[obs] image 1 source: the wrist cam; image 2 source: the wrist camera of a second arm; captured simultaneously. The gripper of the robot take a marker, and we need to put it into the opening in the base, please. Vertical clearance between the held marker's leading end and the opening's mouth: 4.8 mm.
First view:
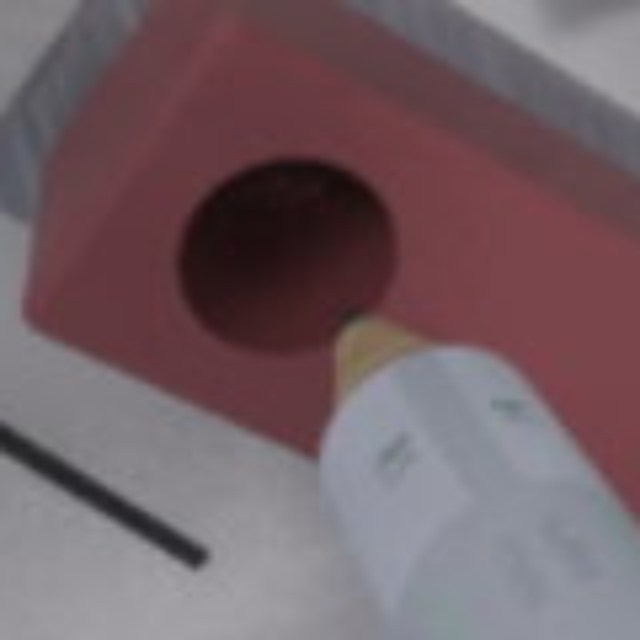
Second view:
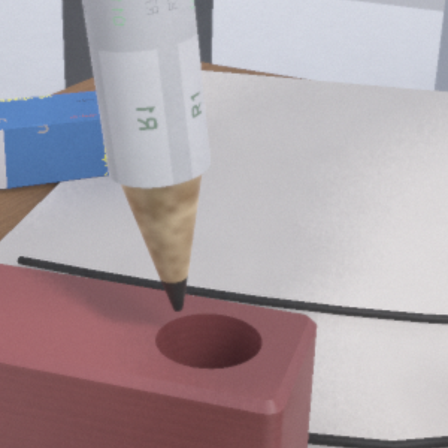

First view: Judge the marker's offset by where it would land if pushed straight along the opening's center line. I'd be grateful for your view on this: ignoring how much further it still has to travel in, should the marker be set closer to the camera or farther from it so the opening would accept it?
closer

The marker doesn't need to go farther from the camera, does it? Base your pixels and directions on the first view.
No, it doesn't.

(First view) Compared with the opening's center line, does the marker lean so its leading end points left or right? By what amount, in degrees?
left, 7 degrees

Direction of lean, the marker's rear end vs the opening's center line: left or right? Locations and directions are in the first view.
right

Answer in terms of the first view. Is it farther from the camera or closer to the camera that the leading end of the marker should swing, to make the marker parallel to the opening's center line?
farther
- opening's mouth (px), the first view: [289, 257]
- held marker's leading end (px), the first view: [348, 315]
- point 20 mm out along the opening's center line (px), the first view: [308, 344]
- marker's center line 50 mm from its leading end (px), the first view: [521, 592]
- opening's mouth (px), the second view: [208, 340]
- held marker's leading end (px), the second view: [178, 309]
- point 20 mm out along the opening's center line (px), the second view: [211, 240]
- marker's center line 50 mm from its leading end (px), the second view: [143, 41]
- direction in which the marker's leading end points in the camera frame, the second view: [0.09, 0.89, 0.44]
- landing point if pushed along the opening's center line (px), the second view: [177, 331]
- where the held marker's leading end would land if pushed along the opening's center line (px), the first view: [343, 295]

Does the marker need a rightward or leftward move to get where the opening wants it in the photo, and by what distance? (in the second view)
Rightward, 6 mm

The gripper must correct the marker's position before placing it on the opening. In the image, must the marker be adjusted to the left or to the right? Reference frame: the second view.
To the right

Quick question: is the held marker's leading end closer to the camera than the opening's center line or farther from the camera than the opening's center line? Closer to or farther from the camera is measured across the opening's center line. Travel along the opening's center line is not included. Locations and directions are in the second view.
farther

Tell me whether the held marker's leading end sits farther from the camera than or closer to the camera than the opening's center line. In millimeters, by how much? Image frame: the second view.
farther, 3 mm
